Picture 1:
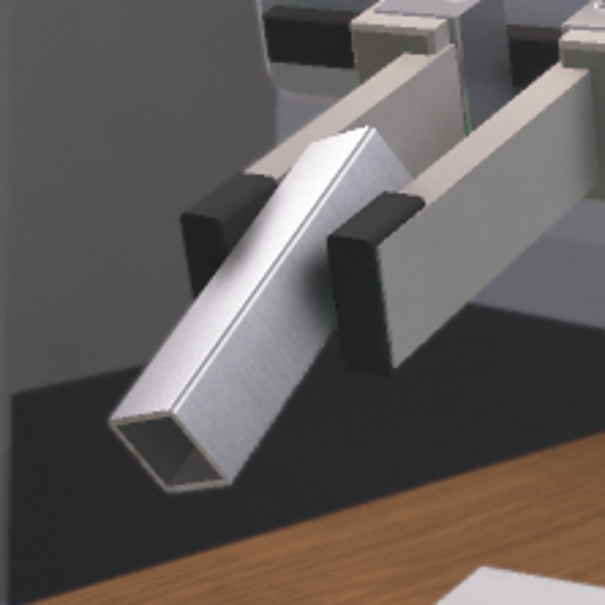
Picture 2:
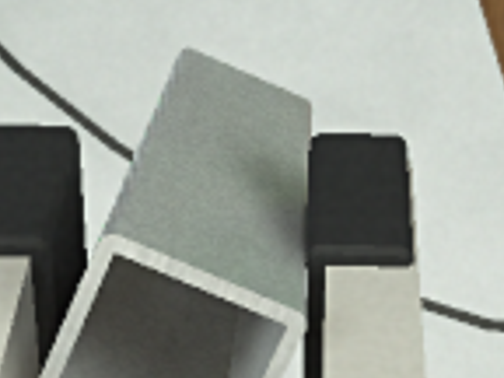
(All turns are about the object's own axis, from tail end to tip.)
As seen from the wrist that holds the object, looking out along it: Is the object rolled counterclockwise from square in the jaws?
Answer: No
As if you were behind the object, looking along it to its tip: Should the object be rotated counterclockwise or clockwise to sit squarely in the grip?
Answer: Counterclockwise
